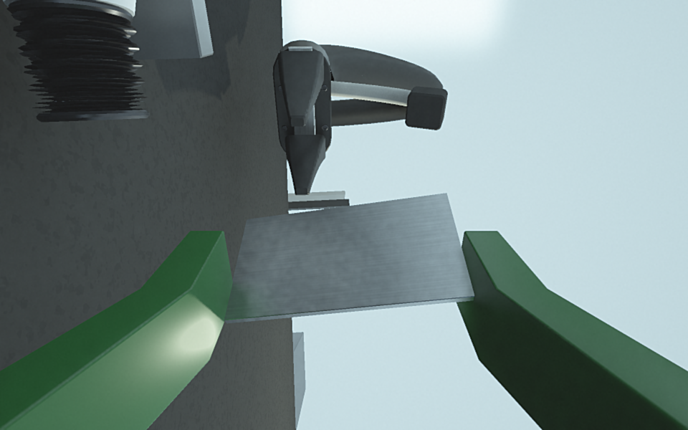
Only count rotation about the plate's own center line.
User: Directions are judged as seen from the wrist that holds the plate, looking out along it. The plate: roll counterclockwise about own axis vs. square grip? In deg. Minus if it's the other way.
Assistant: 11
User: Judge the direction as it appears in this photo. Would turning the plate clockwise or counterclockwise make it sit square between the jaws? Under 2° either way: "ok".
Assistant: clockwise
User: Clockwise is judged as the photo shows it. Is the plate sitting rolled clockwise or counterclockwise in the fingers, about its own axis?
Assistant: counterclockwise
